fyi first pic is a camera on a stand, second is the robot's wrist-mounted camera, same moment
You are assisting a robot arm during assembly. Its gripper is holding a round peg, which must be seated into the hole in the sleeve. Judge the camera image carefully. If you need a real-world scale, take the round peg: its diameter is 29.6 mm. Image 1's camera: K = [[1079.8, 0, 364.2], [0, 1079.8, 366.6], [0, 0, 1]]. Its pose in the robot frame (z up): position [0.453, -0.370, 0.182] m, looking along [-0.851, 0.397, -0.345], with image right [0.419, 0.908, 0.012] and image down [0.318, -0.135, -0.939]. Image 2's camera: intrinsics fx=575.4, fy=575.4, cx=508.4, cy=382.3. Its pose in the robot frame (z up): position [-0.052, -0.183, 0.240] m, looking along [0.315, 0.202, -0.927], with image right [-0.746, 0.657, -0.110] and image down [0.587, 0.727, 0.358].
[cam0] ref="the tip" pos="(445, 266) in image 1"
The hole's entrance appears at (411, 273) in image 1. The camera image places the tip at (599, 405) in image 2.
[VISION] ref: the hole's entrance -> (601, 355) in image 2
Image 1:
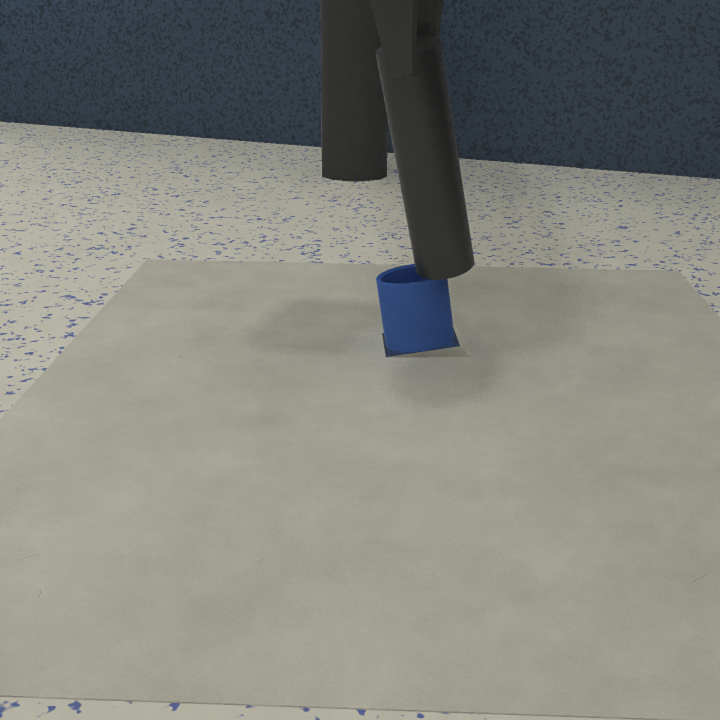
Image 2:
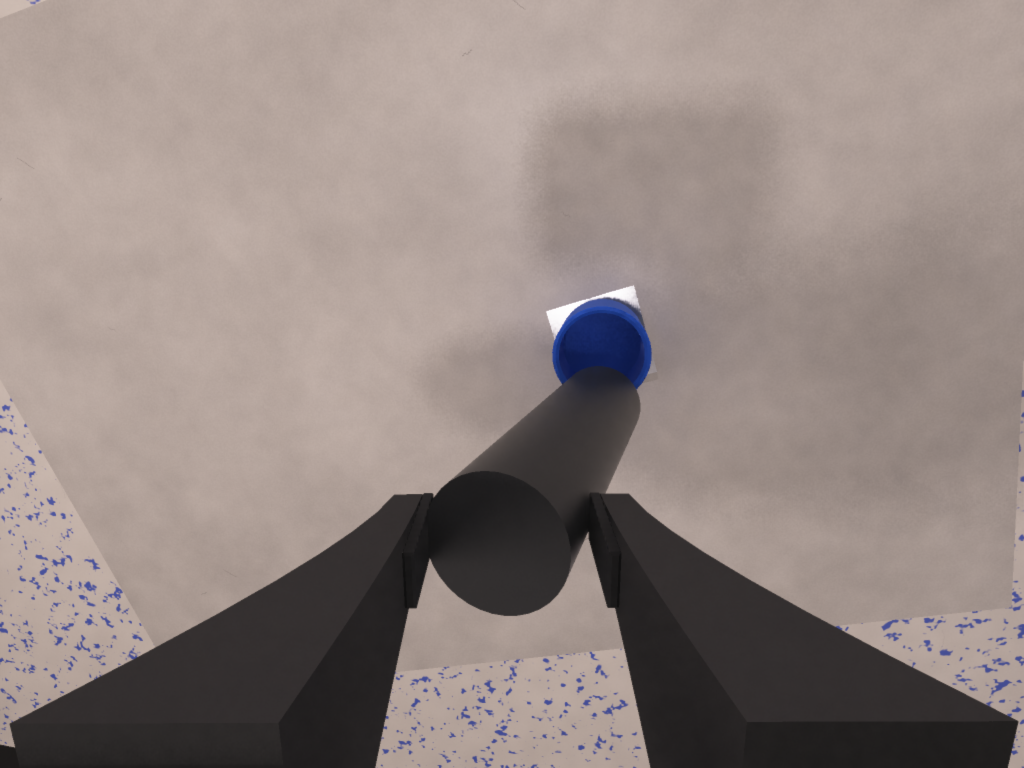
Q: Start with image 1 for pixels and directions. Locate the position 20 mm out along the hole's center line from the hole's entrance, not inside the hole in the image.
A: (405, 235)

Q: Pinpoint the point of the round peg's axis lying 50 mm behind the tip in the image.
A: (429, 172)

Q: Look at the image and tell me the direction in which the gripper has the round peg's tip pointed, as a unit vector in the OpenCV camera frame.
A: [0.19, 0.85, 0.49]

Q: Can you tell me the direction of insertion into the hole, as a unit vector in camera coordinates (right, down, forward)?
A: [0.14, 0.93, 0.35]

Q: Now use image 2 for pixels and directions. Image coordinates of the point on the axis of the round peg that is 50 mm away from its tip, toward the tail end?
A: (568, 447)

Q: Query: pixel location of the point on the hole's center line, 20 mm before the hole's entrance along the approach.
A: (601, 366)

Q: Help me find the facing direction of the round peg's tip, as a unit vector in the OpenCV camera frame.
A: [0.33, -0.20, 0.92]

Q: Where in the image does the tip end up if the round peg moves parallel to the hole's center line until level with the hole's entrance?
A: (599, 403)

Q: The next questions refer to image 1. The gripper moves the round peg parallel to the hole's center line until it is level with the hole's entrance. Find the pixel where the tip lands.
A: (445, 271)

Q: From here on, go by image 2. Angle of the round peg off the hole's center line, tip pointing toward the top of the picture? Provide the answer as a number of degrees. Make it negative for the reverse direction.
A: 0

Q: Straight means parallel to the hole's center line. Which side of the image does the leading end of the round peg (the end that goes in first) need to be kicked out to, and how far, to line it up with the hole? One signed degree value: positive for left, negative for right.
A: 10°

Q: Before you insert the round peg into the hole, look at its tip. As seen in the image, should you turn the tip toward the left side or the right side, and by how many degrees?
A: The left side, 10 degrees

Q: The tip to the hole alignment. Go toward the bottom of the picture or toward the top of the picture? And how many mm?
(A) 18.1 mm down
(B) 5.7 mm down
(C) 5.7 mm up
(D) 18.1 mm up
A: D
